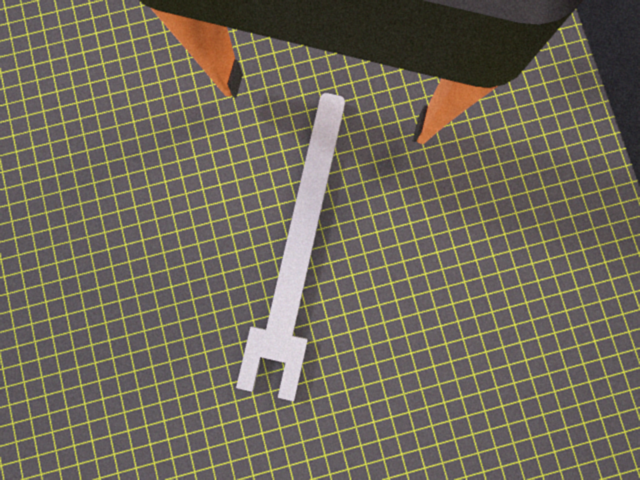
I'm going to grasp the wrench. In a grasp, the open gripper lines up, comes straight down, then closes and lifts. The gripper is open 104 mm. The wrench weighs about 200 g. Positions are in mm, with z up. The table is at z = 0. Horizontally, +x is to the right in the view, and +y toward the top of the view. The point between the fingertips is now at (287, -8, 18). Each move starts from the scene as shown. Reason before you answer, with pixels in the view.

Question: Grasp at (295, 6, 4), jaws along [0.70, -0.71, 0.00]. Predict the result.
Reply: Open fingertips: (279, 37) and (400, 154)
Their height above the table: 4 mm
Way in: clear.
The fingers overlap it by 5 mm from their tips.
They only catch its edge, so the first finger pushes it aside.
Answer: A finger catches its edge, and pushes it aside.

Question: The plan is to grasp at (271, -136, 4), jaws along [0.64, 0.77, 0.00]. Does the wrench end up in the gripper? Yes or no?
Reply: Open fingertips: (237, 404) and (355, 262)
Their height above the table: 4 mm
Way in: clear.
The fingers overlap it by 4 mm from their tips.
Width at the pads: 50 mm
Once gripped, the pads press on it head-on.
Weight: about 200 g
Center of mass: (297, 253), 58 mm horizontally from the middle of where it's gripped
The pads can hold that.
Answer: Yes

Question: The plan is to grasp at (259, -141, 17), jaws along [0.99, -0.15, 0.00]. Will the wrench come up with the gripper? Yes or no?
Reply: Open fingertips: (180, 328) and (369, 357)
Their height above the table: 17 mm
Way in: clear.
Between the pads: nothing. They close 9 mm short of it.
Answer: No
